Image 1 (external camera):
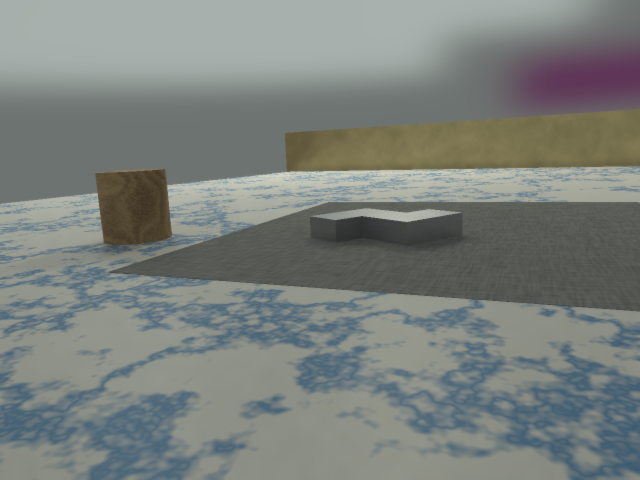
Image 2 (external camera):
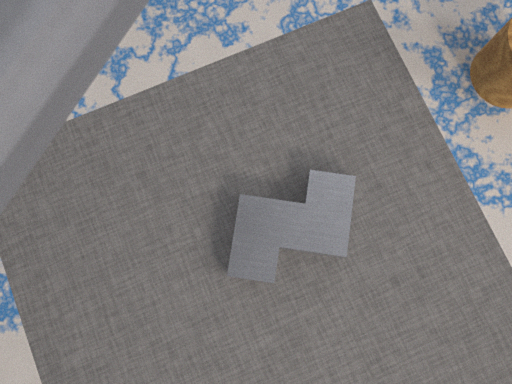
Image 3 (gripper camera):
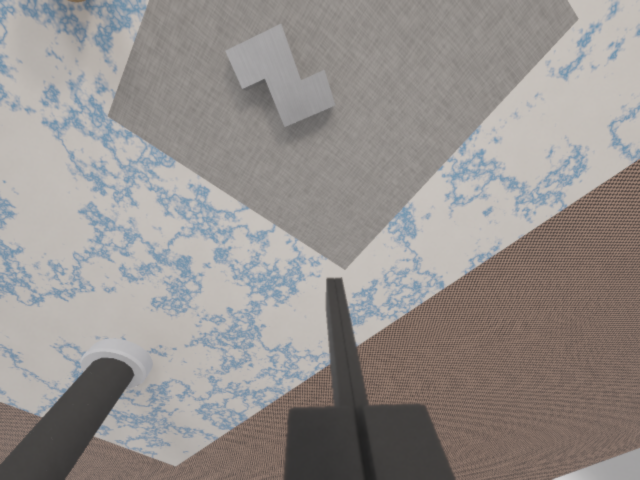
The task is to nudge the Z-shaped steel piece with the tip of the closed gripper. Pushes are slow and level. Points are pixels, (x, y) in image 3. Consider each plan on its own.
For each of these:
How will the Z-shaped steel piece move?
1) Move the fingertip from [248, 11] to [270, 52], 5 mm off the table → It slides along with almost no turn.
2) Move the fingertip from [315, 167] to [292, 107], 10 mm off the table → It slides along with almost no turn.
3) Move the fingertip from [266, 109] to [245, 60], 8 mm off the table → It slides, and turns clockwise by about 25° (seen from above).
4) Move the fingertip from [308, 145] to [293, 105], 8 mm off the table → It slides along with almost no turn.
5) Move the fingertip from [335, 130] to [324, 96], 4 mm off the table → It slides, and turns counterclockwise by about 15° (seen from above).
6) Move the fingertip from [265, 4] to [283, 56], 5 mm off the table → It slides, and turns clockwise by about 10° (seen from above).
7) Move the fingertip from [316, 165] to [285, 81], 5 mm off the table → It slides along with almost no turn.
